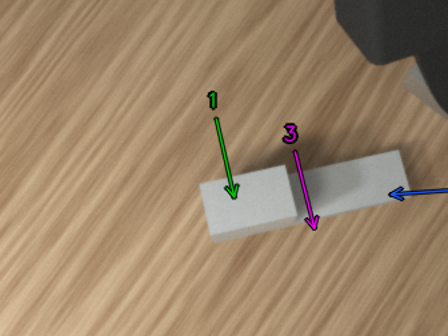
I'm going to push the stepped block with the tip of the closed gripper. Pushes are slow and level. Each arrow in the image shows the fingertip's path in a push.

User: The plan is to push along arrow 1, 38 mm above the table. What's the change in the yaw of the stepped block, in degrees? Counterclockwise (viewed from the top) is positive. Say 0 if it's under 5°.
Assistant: 9
